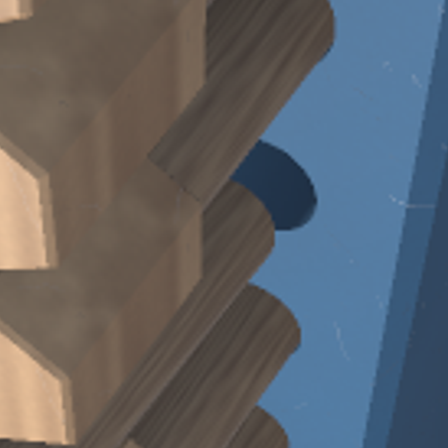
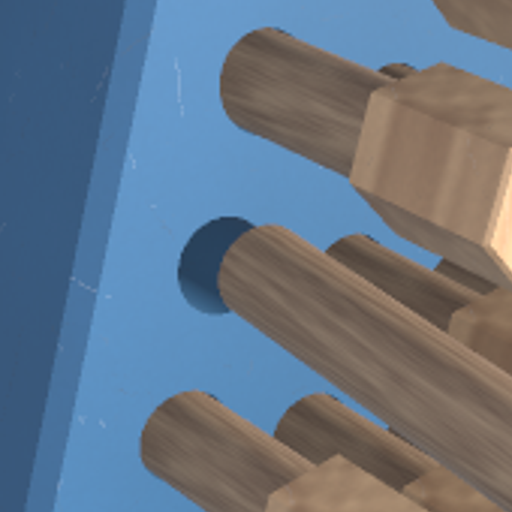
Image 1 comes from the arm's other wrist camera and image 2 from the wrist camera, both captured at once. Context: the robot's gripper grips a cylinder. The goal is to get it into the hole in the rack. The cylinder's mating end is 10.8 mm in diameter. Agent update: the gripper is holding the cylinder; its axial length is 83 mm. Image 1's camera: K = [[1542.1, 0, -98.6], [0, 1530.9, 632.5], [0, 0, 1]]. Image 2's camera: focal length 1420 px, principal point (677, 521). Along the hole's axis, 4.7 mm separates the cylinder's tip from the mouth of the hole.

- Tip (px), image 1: (224, 221)
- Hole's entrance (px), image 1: (263, 185)
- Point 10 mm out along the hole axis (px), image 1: (209, 256)
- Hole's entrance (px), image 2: (223, 266)
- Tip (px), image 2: (262, 271)
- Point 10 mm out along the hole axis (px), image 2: (278, 297)
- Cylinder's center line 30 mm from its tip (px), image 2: (438, 394)
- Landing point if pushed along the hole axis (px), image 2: (237, 257)
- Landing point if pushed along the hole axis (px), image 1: (249, 188)

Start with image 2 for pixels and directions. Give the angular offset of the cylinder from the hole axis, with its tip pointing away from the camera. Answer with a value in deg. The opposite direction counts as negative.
-1

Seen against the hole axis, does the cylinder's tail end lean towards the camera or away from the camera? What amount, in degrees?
Away, 1 deg

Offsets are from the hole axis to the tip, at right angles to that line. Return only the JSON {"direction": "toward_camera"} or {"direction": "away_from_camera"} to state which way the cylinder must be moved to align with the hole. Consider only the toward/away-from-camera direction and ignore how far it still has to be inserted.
{"direction": "toward_camera"}

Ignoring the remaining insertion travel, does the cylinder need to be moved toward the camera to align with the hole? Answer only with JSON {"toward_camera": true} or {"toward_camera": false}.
{"toward_camera": true}

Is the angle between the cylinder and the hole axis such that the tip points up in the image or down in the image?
Up

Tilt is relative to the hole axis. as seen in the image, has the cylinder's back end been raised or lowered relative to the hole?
it's been lowered.
